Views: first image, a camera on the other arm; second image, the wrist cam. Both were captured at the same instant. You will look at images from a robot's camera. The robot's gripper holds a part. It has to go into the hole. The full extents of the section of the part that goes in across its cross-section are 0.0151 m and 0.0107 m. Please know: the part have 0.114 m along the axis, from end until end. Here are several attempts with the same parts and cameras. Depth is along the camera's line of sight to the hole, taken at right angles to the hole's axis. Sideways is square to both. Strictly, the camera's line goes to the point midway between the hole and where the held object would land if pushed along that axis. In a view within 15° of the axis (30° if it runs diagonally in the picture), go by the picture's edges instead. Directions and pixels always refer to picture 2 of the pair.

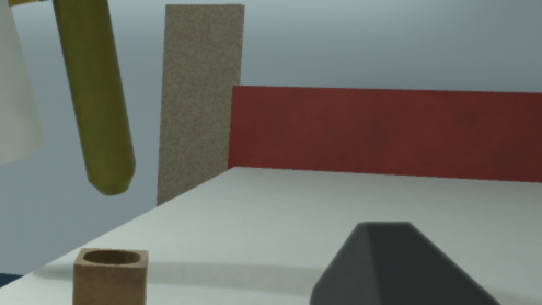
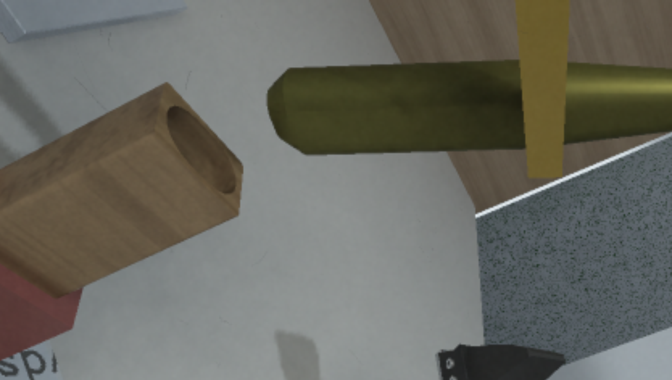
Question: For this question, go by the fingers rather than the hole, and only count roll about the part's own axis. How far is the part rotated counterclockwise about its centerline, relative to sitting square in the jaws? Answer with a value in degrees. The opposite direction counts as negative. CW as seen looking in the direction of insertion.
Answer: 0
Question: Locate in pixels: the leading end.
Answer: (276, 113)

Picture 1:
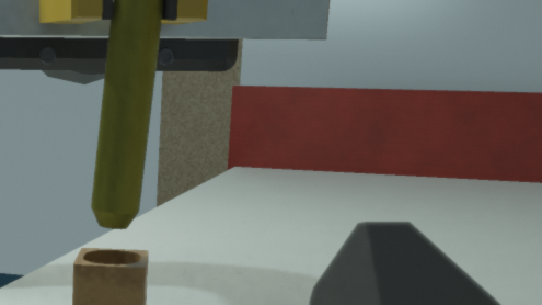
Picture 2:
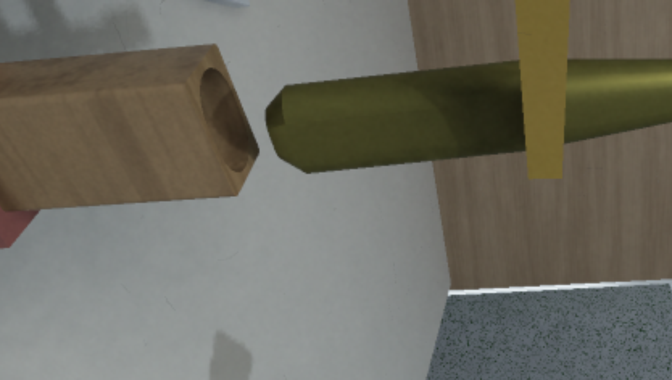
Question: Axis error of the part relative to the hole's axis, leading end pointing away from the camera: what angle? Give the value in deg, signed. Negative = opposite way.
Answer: -4
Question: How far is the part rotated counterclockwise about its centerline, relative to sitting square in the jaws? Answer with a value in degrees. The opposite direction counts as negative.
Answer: -8
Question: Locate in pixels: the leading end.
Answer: (275, 133)
